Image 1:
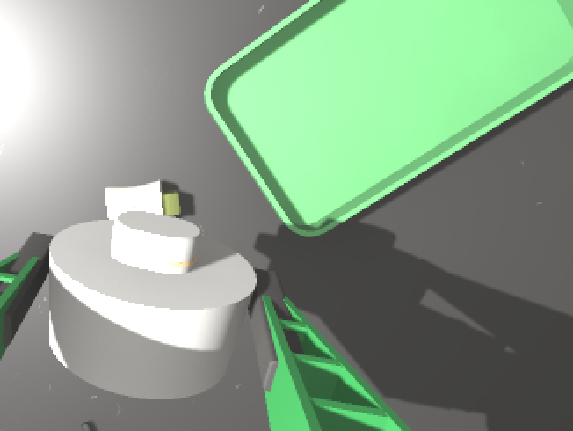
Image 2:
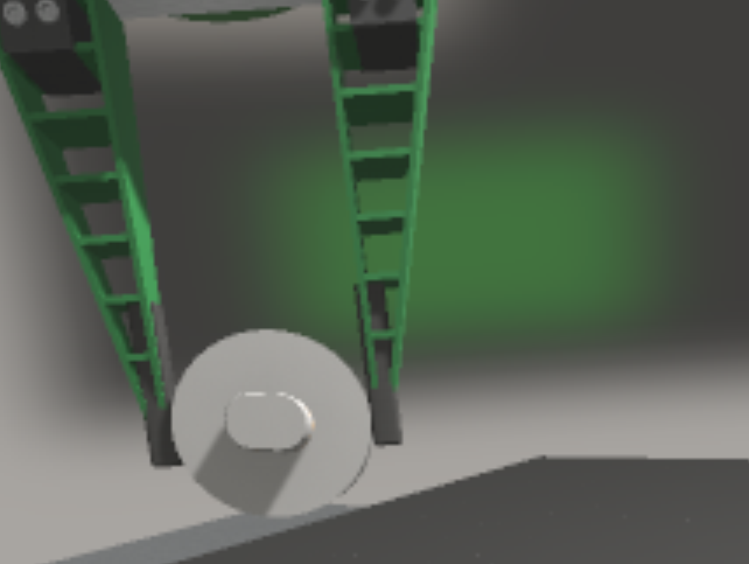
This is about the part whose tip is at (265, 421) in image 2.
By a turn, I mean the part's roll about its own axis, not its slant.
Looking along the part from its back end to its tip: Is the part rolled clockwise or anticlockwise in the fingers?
Anticlockwise
